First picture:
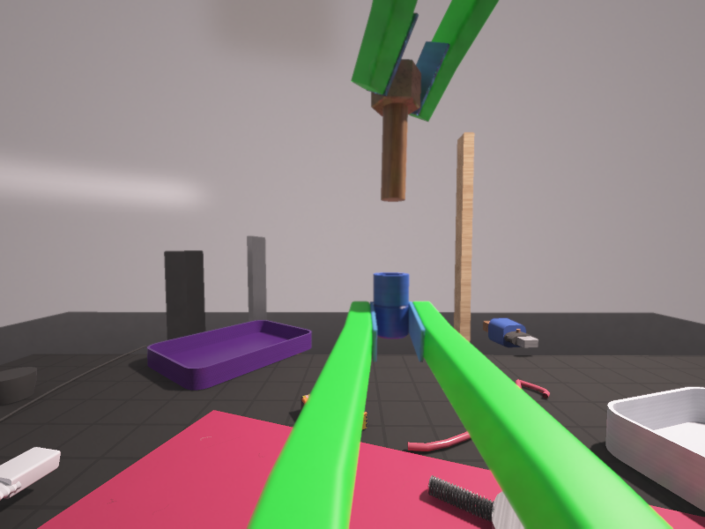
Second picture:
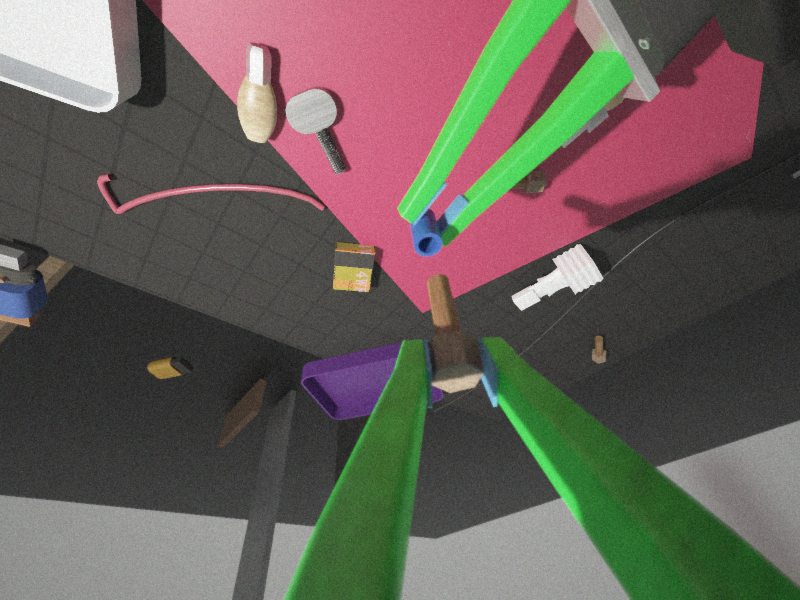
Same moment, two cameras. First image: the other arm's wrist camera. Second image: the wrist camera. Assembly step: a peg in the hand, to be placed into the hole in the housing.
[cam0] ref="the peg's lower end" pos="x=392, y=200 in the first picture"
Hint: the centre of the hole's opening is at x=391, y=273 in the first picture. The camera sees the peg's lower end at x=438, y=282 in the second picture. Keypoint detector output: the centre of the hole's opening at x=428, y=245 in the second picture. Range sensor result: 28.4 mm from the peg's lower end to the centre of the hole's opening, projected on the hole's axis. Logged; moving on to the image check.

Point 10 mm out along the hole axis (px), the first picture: x=391, y=248
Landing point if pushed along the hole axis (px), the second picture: x=429, y=243
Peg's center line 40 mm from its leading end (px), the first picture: x=395, y=92
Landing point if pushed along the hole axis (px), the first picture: x=392, y=274
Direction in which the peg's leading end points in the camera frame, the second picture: [-0.05, -0.70, 0.72]
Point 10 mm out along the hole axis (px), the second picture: x=430, y=258
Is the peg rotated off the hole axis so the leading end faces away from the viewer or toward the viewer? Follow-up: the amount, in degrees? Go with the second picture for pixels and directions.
Away, 1°
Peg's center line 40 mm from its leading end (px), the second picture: x=453, y=360
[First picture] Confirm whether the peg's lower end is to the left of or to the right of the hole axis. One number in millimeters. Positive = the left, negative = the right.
-0.6
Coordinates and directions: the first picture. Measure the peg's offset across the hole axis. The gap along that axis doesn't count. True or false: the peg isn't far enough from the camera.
True
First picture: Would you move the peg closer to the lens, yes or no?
No
